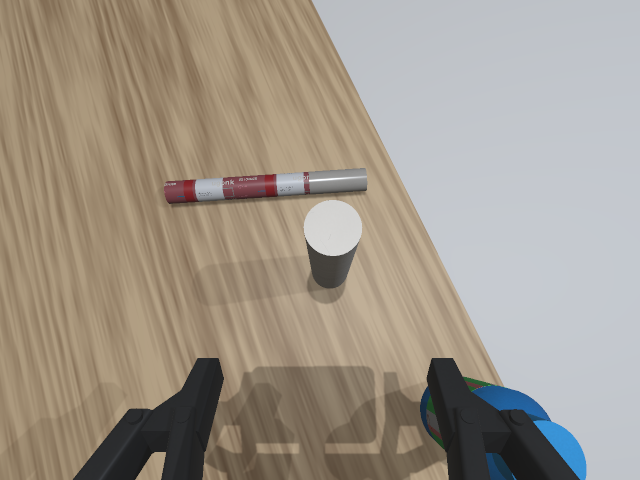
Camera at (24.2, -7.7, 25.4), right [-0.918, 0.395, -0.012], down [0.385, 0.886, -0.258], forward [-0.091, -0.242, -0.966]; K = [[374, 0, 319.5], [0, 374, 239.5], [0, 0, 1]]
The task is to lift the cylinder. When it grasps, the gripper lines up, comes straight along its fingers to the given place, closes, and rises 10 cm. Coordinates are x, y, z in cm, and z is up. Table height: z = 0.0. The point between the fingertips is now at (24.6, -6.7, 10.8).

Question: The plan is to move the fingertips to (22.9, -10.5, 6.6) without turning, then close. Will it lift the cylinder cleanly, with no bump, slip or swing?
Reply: No
